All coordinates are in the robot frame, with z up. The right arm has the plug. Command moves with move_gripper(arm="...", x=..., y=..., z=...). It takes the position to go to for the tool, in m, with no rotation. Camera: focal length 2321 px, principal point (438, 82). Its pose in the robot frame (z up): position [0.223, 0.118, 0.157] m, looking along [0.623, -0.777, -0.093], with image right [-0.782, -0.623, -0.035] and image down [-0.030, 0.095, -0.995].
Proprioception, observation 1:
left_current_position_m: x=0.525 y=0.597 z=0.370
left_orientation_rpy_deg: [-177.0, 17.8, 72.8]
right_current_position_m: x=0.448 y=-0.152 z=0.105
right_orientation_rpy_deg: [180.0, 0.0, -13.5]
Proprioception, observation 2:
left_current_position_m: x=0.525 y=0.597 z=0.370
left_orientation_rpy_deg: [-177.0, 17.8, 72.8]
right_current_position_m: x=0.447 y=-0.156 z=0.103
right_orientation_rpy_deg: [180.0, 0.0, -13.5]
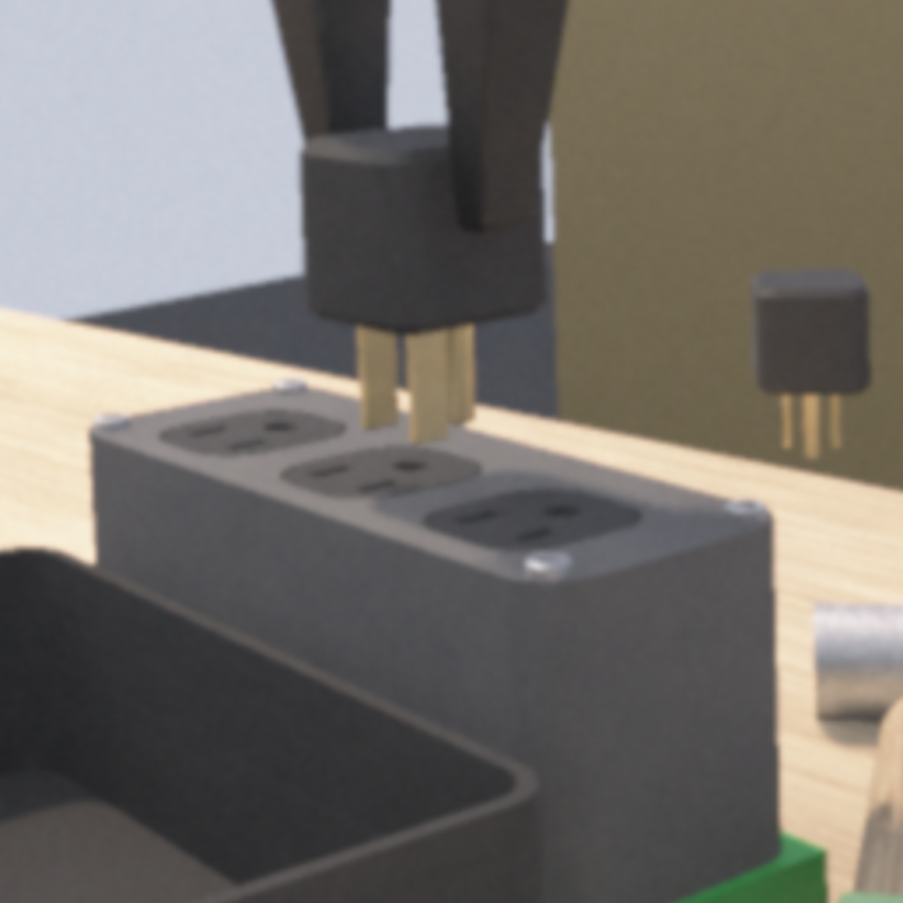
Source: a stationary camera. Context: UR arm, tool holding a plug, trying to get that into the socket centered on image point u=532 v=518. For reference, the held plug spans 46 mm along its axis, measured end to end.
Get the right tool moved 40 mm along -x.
move_gripper(arm="right", x=0.407, y=-0.156, z=0.103)
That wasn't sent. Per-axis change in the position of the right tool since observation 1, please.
x=-0.001 y=-0.004 z=-0.002
